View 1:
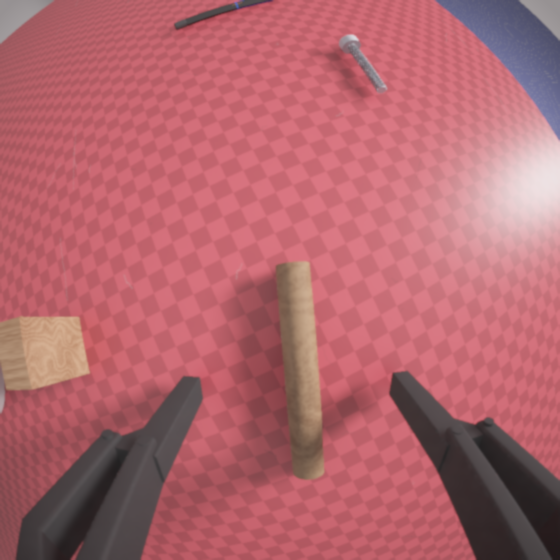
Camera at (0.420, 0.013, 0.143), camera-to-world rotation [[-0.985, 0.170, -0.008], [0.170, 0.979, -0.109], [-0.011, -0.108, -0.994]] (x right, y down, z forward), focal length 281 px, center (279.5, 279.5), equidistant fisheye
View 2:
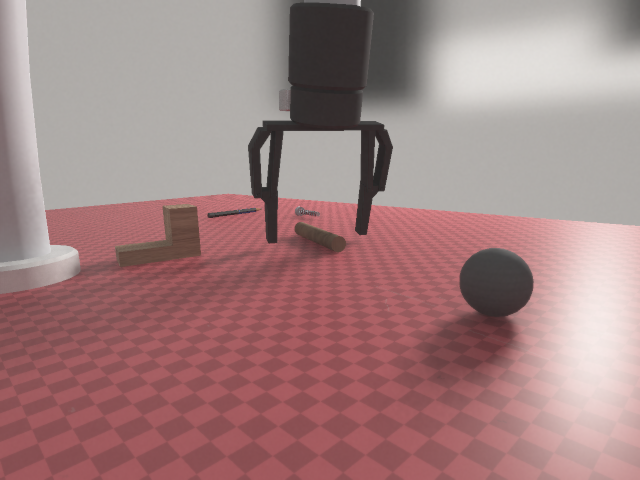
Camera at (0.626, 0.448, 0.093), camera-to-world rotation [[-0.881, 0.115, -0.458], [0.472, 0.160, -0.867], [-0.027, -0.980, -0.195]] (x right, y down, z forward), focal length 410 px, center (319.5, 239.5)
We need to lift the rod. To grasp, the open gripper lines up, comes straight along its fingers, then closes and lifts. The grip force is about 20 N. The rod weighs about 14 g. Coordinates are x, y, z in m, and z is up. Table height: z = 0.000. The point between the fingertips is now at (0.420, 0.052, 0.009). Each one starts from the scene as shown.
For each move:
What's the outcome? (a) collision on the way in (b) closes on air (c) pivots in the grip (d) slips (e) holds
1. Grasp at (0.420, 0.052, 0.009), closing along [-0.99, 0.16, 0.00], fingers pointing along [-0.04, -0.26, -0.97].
e
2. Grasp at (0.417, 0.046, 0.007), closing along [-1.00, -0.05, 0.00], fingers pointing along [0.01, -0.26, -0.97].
e
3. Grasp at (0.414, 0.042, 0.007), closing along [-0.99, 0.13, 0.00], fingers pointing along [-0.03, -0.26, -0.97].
e
